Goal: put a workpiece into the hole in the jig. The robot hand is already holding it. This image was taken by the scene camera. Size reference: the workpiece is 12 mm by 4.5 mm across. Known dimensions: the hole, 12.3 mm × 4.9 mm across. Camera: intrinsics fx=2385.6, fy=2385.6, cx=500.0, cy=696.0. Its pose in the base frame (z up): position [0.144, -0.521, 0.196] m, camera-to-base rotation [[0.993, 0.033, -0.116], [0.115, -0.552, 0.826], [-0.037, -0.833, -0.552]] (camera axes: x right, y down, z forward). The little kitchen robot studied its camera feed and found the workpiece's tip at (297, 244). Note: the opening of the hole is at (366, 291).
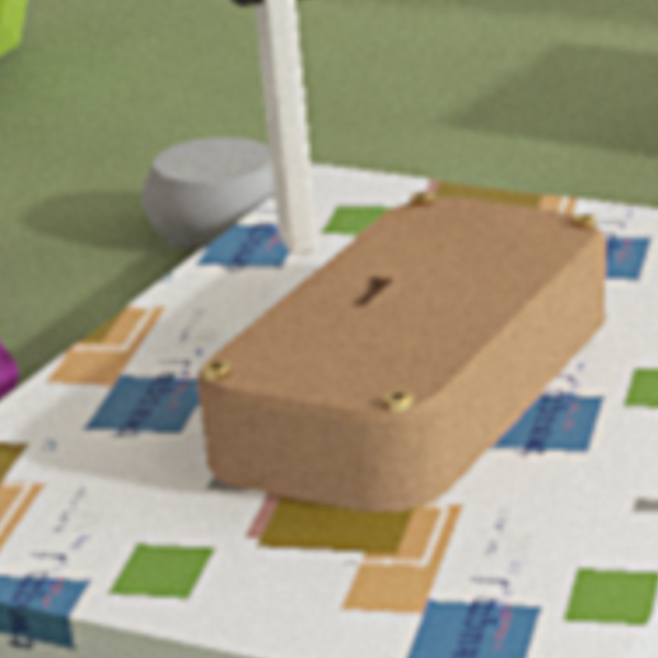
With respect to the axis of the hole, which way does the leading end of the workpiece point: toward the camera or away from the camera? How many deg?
toward, 5°
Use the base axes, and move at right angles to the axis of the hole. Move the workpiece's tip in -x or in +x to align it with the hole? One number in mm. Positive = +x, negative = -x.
+12.0
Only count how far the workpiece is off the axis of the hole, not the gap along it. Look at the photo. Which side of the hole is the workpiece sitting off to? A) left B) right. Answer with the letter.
A
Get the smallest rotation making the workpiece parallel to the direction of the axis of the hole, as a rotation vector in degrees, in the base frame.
[5, 2, 0]
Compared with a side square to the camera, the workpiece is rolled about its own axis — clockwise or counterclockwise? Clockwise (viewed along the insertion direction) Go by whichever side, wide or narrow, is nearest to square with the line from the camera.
counterclockwise
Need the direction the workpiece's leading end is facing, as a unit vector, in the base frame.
[0.03, -0.09, -1.00]
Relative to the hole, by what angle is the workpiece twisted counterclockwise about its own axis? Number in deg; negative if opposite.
+40
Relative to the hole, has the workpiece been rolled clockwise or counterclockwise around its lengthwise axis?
counterclockwise
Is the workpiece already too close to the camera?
No
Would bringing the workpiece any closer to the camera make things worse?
No
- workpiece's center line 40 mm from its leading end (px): (274, 7)
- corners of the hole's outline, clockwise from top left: (337, 303), (369, 275), (394, 279), (362, 307)
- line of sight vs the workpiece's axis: 73°
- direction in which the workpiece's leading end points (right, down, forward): [0.05, 0.88, 0.47]
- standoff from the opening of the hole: 7.0 mm
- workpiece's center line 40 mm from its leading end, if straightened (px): (277, 13)
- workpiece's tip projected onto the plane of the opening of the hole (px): (301, 282)
